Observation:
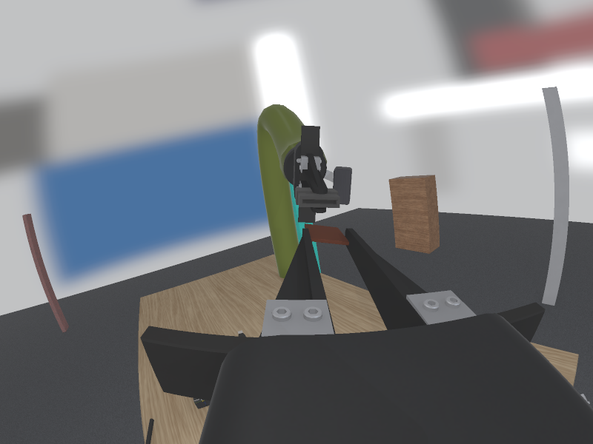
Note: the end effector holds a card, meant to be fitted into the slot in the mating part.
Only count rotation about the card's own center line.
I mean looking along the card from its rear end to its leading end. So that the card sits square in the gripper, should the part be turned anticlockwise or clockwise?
anticlockwise
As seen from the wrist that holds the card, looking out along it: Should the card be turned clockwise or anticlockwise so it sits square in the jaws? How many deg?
7.5 degrees anticlockwise
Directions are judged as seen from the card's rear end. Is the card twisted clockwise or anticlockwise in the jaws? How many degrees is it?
7.5 degrees clockwise
